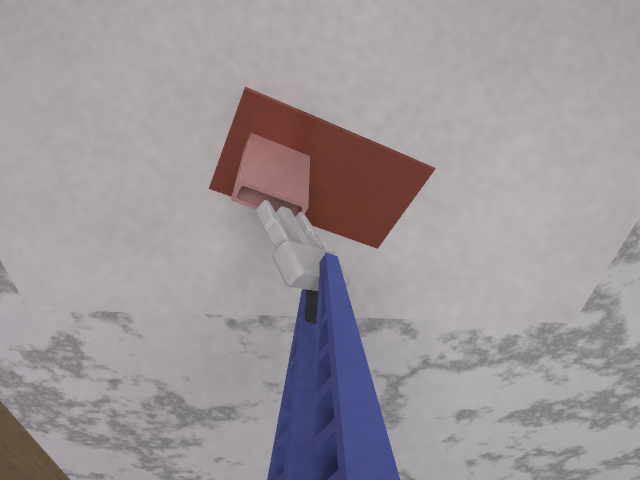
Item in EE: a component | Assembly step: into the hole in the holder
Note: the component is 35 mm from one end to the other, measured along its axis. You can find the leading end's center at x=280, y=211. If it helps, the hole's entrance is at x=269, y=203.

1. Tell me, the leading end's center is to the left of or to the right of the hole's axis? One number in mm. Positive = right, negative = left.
4
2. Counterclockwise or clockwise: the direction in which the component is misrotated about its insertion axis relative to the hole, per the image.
clockwise
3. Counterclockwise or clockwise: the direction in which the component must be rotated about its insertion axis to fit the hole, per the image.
counterclockwise
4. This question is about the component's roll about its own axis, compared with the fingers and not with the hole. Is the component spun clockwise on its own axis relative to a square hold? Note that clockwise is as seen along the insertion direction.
Yes
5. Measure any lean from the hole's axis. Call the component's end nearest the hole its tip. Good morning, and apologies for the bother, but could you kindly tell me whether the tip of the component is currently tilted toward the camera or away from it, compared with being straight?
Toward
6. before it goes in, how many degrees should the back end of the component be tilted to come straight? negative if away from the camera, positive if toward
+8°
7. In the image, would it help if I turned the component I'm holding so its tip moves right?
Yes
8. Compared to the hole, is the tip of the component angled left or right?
Left.
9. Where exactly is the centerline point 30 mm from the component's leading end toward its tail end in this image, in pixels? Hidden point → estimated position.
x=315, y=273
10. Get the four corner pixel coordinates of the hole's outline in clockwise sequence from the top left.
x=241, y=184, x=303, y=207, x=296, y=220, x=235, y=198
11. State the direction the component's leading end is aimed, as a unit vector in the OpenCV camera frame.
[-0.43, -0.73, 0.53]
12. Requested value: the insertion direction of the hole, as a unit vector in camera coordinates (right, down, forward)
[0.00, -0.65, 0.76]
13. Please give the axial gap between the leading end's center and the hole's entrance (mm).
5 mm
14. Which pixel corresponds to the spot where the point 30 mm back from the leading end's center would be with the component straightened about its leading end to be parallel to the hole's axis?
x=274, y=268
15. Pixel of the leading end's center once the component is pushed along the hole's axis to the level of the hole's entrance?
x=281, y=203
